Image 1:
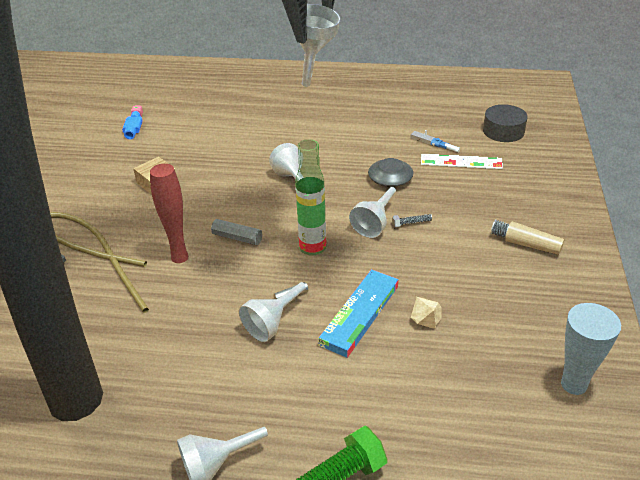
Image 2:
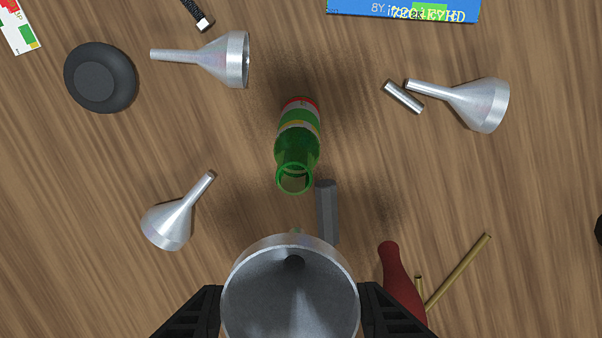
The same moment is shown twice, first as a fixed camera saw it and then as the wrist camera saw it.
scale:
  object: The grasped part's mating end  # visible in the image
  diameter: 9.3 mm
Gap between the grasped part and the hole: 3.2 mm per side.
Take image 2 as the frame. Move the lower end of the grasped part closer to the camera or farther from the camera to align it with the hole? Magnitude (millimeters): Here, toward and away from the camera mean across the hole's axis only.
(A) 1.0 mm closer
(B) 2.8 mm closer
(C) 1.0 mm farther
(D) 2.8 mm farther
D
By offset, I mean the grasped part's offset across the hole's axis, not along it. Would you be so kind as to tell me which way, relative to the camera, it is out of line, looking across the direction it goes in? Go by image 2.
Toward the camera
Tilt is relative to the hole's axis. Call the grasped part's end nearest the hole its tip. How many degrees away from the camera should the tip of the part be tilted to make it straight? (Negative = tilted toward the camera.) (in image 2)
-10.8°
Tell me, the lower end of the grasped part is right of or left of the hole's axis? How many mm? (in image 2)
3.6 mm right
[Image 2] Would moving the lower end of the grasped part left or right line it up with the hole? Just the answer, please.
left
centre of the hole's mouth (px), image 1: (308, 144)
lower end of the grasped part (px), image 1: (305, 84)
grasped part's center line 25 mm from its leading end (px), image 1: (309, 58)
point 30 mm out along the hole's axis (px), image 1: (306, 116)
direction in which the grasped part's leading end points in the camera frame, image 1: [-0.14, 0.70, 0.70]
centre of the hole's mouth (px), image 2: (293, 178)
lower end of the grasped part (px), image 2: (297, 236)
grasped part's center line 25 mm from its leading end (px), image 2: (294, 259)
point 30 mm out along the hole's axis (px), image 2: (291, 204)
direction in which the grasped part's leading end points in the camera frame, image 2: [0.02, -0.19, 0.98]
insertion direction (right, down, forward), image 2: [0.03, -0.37, 0.93]
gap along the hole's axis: 63.6 mm
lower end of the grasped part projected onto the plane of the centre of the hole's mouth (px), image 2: (301, 174)
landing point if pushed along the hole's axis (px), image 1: (308, 147)
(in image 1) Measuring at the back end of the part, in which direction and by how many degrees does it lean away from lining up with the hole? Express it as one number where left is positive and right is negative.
-9.4°
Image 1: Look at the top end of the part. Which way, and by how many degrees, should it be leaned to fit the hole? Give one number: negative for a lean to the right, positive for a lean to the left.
+9.4°
